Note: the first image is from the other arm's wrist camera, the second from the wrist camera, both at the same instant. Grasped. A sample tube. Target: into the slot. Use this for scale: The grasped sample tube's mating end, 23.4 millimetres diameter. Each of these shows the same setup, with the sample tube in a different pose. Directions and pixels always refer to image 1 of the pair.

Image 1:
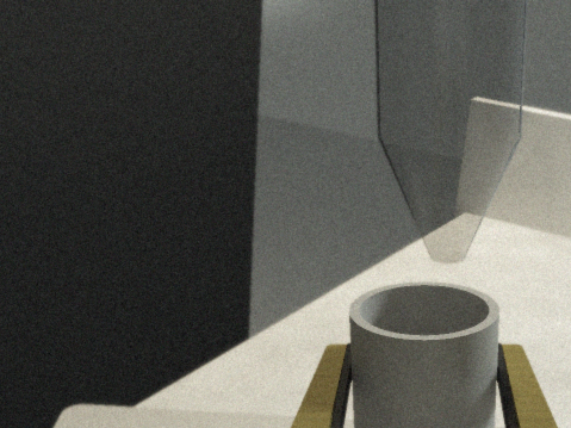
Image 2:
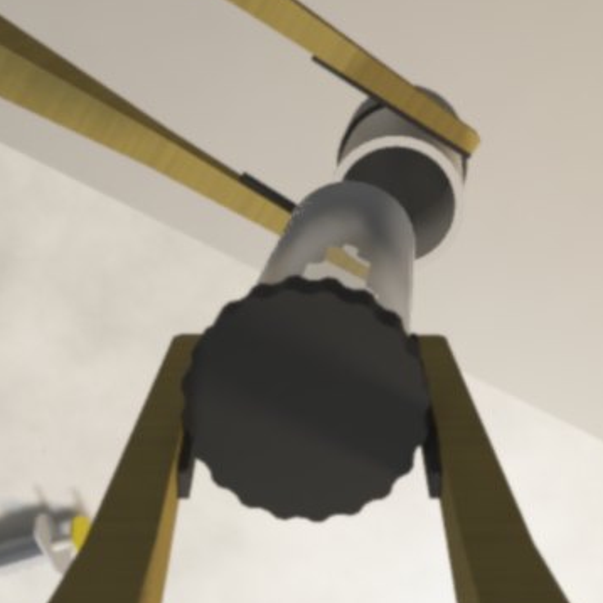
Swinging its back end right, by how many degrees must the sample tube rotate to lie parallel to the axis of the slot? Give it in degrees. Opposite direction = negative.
0
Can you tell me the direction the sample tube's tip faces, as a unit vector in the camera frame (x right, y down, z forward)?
[0.00, 0.90, 0.44]

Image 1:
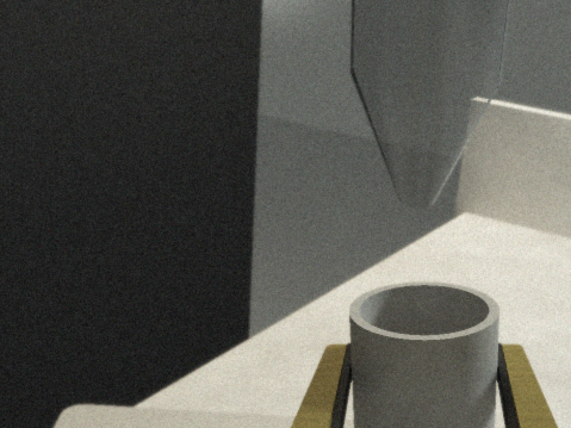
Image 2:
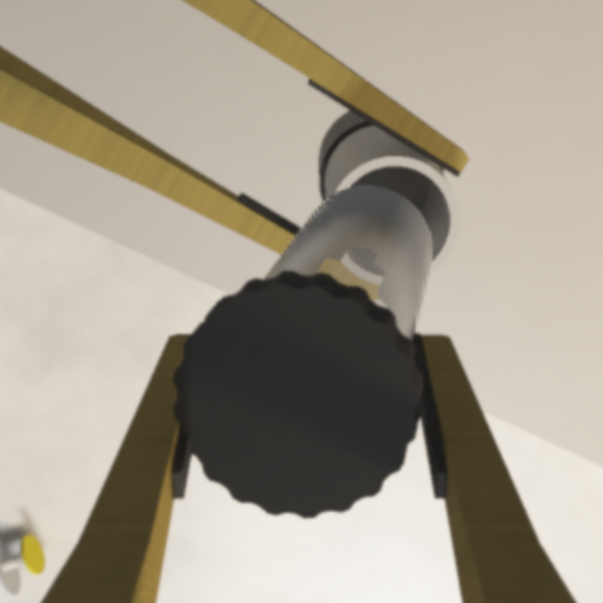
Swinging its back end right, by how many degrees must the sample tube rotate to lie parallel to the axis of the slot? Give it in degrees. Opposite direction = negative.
-4
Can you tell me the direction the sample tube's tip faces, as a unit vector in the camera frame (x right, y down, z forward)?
[-0.07, 0.83, 0.55]

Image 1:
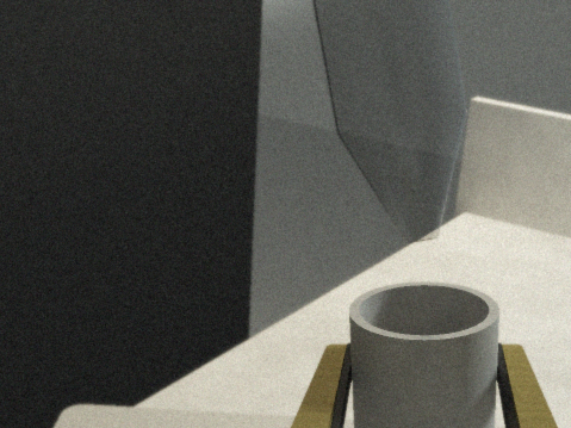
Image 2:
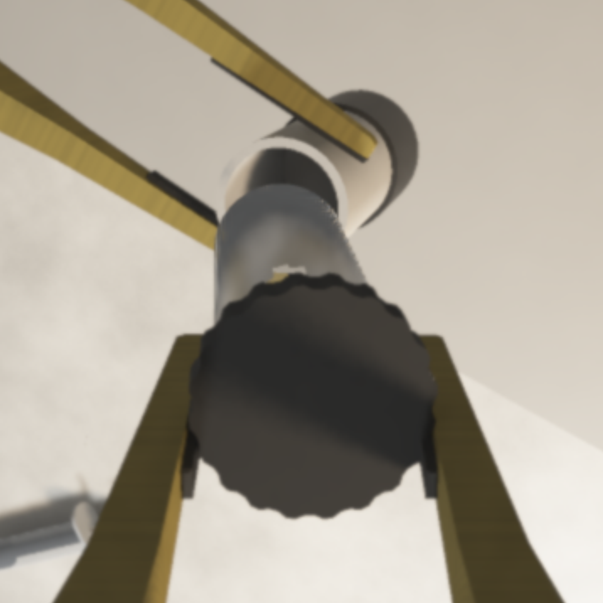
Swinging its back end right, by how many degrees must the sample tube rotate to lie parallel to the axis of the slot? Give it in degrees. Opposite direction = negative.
10
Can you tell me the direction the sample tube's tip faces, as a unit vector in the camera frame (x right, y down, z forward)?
[0.17, 0.97, 0.17]

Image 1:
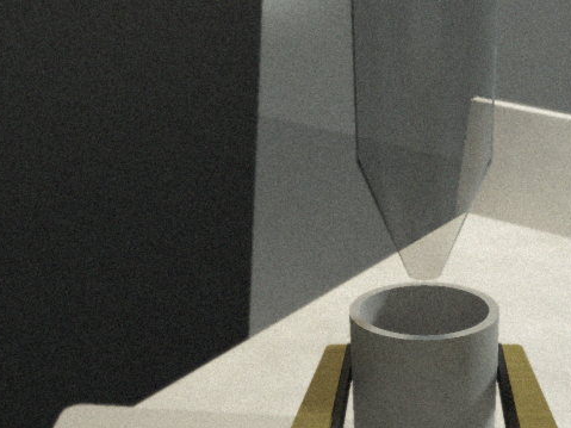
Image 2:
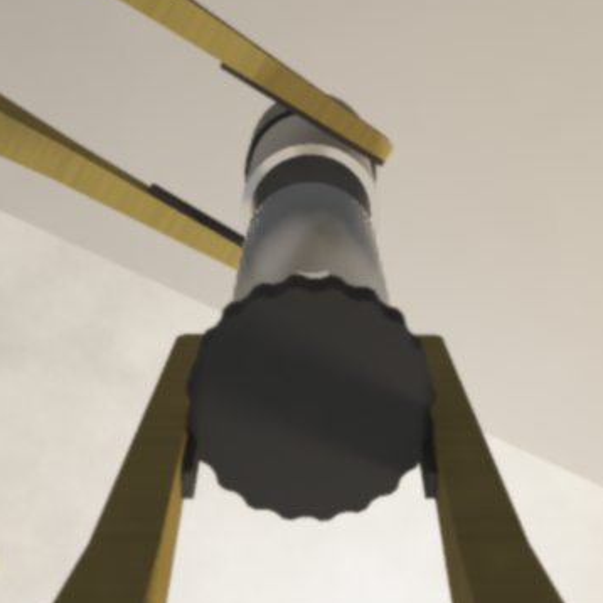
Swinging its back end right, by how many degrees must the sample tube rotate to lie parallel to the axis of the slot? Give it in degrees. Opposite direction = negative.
0
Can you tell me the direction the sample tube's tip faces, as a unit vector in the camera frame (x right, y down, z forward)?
[0.00, 0.90, 0.44]
